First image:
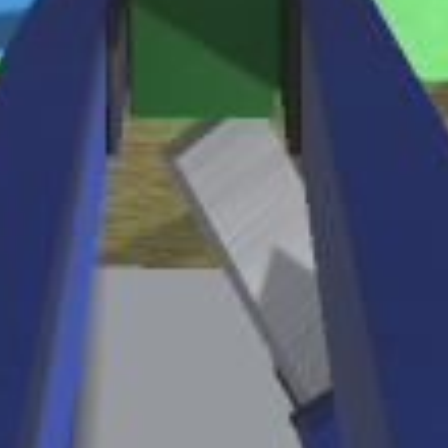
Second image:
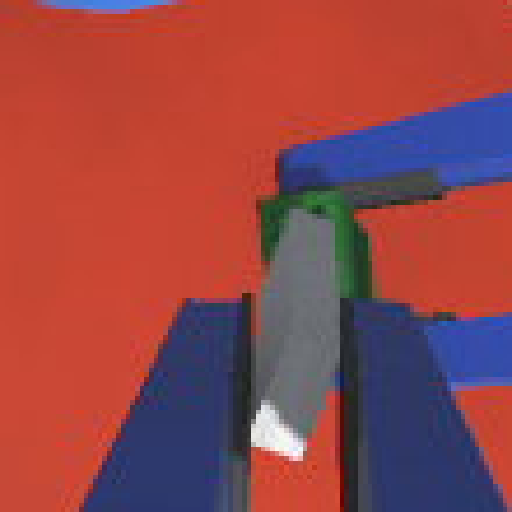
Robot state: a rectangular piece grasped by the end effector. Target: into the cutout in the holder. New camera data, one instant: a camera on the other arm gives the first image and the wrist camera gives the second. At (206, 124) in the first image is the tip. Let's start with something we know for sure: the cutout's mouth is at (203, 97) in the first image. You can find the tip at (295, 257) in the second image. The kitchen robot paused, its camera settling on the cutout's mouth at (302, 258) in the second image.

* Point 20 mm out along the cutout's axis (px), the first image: (203, 255)
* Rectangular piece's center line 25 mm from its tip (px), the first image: (308, 306)
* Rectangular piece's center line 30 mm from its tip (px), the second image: (294, 357)
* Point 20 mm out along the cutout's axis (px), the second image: (274, 233)
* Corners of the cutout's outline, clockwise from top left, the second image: (271, 211), (322, 204), (334, 306), (282, 313)
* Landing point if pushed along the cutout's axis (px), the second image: (300, 261)
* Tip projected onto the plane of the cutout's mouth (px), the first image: (206, 95)
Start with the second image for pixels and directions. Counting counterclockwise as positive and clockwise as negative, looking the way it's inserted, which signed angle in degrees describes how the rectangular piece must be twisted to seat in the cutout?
29.6°
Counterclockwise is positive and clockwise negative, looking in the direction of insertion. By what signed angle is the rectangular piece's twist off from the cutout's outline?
-29.6°
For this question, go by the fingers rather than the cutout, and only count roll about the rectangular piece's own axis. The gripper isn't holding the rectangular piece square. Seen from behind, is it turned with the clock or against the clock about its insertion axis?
It's turned with the clock.
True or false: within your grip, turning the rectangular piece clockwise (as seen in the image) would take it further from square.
True
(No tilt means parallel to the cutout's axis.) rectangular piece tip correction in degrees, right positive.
8.0
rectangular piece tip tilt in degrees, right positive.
-8.0
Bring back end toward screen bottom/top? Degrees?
Toward screen top, 27.9°
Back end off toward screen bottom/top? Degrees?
Toward screen bottom, 27.9°
